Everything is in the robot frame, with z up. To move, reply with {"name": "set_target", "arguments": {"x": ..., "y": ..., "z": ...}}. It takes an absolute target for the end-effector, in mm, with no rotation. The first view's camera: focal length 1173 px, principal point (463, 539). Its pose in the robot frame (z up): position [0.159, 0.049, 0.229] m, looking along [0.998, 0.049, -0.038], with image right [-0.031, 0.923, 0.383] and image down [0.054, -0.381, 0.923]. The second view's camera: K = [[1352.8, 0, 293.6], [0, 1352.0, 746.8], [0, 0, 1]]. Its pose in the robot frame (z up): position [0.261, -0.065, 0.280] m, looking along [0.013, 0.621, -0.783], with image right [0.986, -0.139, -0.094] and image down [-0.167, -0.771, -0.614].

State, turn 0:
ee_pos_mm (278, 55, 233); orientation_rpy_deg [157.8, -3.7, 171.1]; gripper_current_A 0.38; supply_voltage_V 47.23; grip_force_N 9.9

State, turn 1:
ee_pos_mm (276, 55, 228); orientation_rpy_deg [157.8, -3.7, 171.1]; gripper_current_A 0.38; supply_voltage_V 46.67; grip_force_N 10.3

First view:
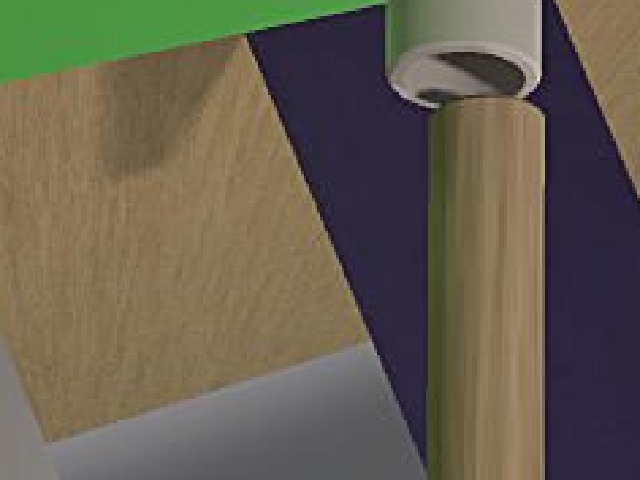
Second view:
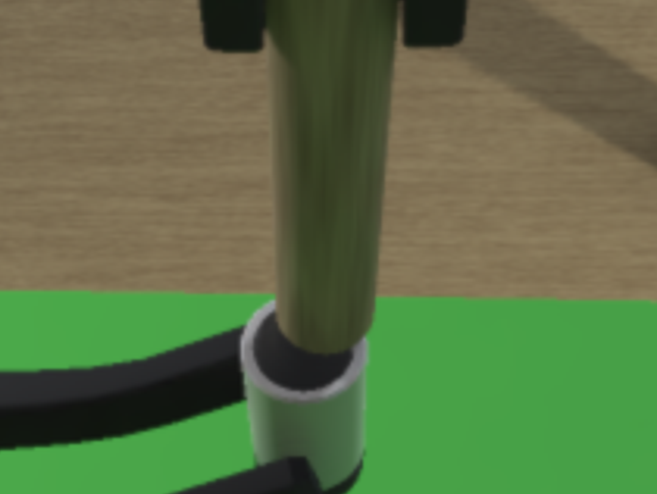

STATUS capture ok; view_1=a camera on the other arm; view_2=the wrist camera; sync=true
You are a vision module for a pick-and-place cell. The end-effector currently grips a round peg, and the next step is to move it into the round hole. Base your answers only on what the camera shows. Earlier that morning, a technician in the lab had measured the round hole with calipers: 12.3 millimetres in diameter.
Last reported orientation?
[157.8, -3.7, 171.1]

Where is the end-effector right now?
(276, 55, 228)

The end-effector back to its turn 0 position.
{"name": "set_target", "arguments": {"x": 278, "y": 55, "z": 233}}
